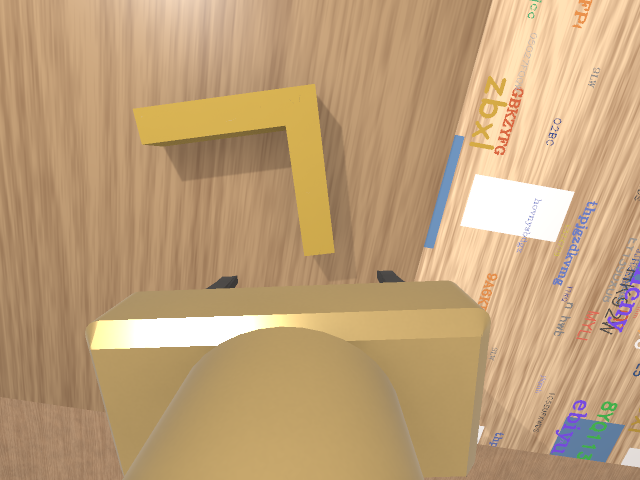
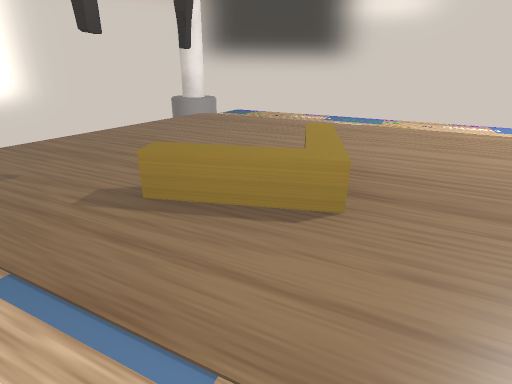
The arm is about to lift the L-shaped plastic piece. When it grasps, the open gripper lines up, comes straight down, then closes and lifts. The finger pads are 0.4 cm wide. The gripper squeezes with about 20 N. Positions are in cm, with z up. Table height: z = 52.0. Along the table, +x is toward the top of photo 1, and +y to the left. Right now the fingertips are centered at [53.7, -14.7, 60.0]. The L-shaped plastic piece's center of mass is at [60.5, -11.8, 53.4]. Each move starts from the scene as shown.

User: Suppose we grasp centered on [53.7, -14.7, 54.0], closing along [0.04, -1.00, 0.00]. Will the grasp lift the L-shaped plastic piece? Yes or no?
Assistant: Yes

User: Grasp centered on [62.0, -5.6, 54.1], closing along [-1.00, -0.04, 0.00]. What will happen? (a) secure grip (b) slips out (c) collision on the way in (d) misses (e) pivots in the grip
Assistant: a

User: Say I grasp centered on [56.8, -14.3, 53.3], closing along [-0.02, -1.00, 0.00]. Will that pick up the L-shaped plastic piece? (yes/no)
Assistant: yes
